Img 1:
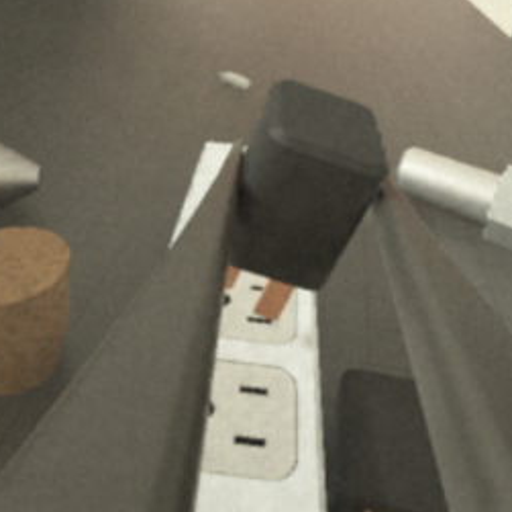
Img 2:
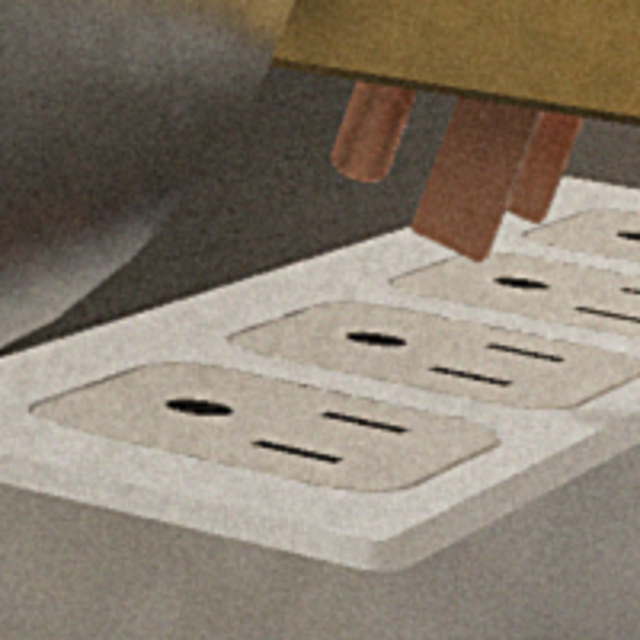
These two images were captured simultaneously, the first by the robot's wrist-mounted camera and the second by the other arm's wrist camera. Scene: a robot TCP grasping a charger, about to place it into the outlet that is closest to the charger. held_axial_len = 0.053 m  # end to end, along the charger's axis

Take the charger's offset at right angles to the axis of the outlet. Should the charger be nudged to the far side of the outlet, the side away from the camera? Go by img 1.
Yes
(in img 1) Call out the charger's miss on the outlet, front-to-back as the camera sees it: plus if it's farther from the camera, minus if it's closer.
-12.1 mm
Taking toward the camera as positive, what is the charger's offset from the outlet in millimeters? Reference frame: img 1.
12.1 mm
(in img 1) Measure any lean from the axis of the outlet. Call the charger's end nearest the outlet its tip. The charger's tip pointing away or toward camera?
away
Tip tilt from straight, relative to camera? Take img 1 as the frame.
7° away from the camera.
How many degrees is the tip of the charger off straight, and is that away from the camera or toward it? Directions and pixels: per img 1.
7°, away from the camera
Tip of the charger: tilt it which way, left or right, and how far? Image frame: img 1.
15° to the right
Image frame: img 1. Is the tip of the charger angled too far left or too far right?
Too far left
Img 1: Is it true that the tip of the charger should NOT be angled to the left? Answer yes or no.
yes
